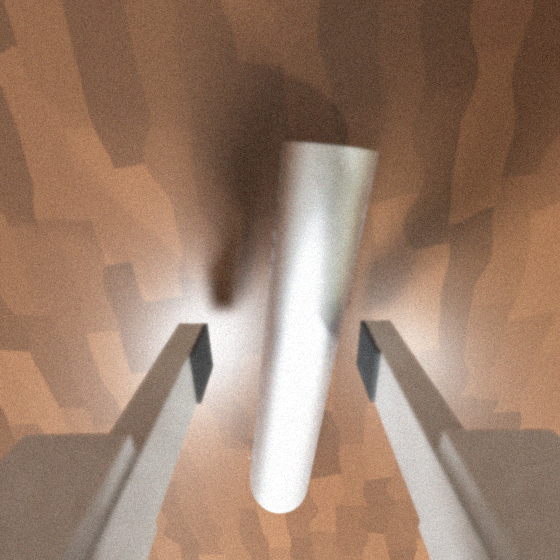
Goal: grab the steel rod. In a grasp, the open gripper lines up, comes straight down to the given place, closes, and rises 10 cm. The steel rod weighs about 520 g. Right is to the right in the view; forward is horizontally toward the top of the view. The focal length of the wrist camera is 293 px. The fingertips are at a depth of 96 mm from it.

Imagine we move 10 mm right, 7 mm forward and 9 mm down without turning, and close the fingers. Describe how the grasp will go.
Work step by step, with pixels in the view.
Open fingertips: (243, 312) and (381, 310)
Their height above the table: 8 mm
Way in: clear.
The fingers overlap it by 18 mm from their tips.
Width at the pads: 27 mm
Once gripped, the pads press on it about 5° from head-on.
Weight: about 520 g
Center of mass: (298, 354), 14 mm horizontally from the middle of where it's gripped
The pads can hold that.
Answer: It's held firmly, and lifts cleanly.
